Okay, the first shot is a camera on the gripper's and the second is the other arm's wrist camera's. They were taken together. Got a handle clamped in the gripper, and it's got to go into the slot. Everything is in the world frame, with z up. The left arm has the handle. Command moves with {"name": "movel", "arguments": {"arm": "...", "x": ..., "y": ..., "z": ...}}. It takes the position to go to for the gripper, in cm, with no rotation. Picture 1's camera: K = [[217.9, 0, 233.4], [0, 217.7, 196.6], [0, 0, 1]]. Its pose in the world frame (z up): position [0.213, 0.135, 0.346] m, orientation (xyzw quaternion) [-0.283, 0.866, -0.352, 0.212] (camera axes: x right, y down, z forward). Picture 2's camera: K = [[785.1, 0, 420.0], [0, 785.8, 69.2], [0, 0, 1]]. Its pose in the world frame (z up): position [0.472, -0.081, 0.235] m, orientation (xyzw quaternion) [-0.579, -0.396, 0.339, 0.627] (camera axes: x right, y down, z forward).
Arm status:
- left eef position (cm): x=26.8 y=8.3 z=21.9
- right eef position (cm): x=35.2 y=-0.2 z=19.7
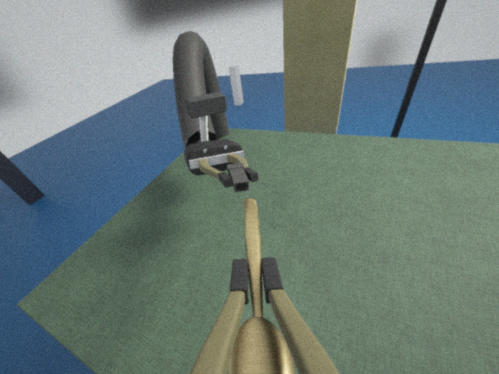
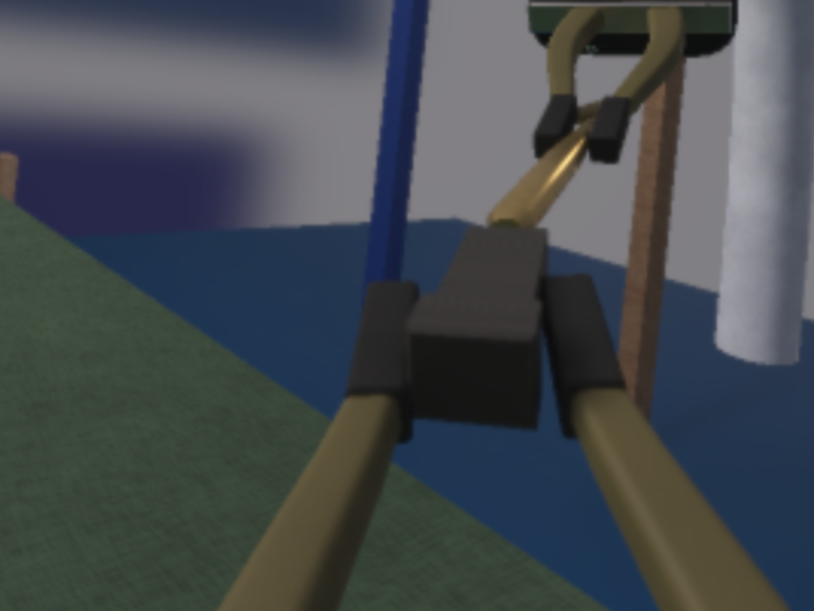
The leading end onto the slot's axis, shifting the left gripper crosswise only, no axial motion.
{"name": "movel", "arguments": {"arm": "left", "x": 27.1, "y": 8.5, "z": 22.2}}
